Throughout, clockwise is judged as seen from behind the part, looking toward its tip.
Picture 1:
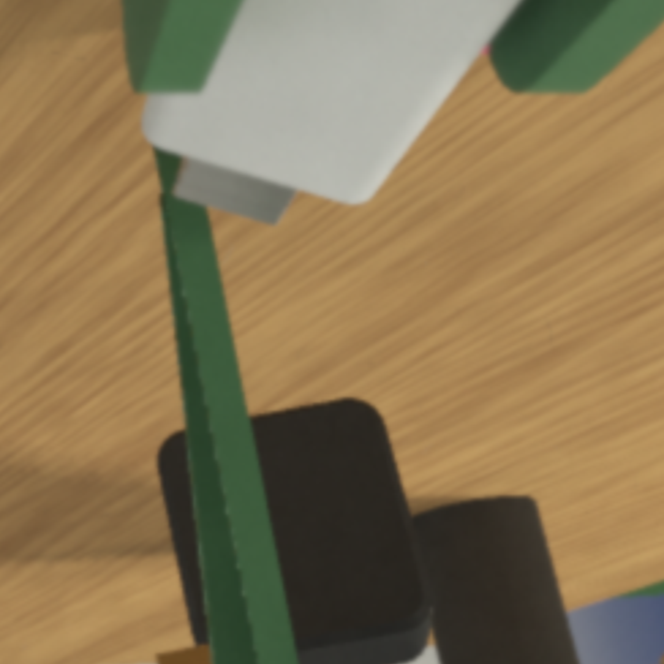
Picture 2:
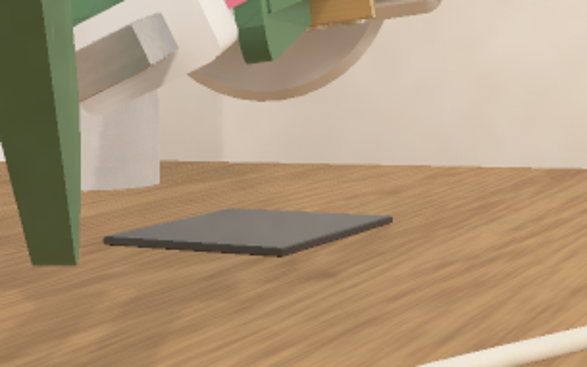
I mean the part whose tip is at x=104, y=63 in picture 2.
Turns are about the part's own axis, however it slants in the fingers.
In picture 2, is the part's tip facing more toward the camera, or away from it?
toward
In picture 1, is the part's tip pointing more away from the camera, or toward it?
away
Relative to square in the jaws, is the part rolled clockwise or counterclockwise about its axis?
clockwise
